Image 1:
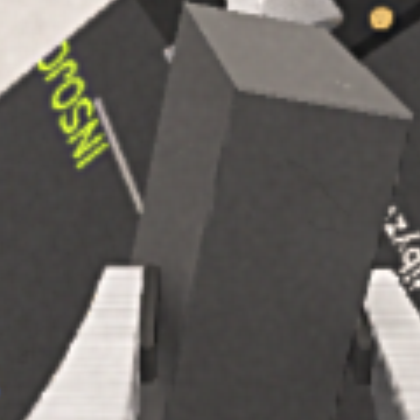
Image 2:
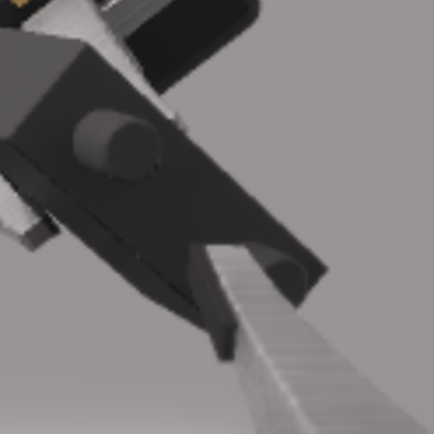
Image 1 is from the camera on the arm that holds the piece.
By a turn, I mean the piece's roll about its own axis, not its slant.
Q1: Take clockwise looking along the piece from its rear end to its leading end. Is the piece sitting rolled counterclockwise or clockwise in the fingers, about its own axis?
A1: Clockwise
